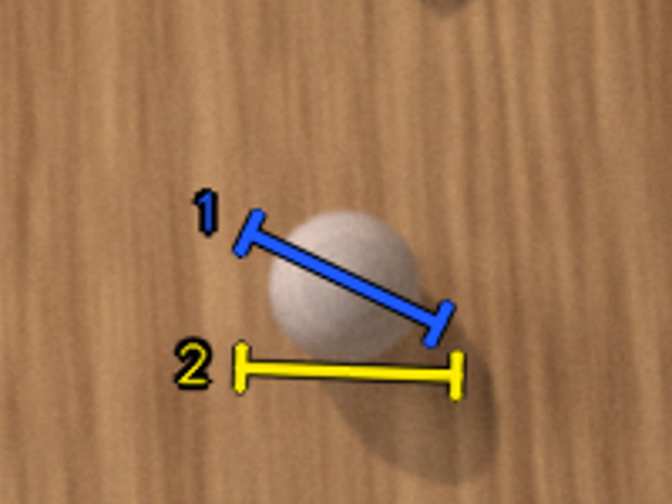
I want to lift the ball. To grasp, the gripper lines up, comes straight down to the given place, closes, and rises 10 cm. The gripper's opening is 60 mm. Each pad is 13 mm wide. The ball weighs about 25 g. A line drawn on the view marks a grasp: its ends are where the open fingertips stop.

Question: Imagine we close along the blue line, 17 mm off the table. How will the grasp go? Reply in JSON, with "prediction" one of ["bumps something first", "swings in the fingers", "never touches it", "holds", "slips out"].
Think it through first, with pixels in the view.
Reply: Open fingertips: (249, 232) and (438, 324)
Way in: clear.
The fingers overlap it by 25 mm from their tips.
Width at the pads: 42 mm
Once gripped, the pads press on it head-on.
Weight: about 25 g
Center of mass: (345, 287), 3 mm horizontally from the middle of where it's gripped
The pads can hold that.
Answer: {"prediction": "holds"}
